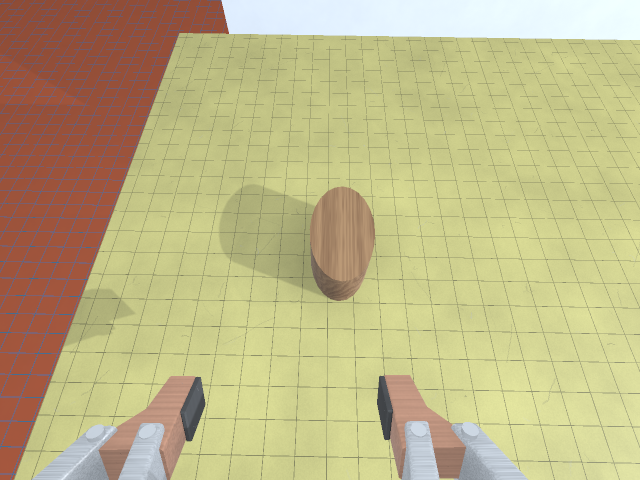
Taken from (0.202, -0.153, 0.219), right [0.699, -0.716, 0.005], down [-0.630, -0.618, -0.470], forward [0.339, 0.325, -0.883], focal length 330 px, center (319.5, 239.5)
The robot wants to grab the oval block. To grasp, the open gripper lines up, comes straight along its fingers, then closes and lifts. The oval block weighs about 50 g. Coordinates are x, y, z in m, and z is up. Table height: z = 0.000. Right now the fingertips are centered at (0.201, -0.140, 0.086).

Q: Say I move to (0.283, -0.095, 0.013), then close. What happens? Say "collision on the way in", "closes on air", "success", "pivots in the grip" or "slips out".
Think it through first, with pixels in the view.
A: Open fingertips: (293, 253) and (386, 253)
Their height above the table: 0.013 m
Way in: clear.
The fingers overlap it by 0.039 m from their tips.
Width at the pads: 0.040 m
Once gripped, the pads press on it head-on.
Weight: about 50 g
Center of mass: (340, 243)
The pads can hold that.
Answer: success
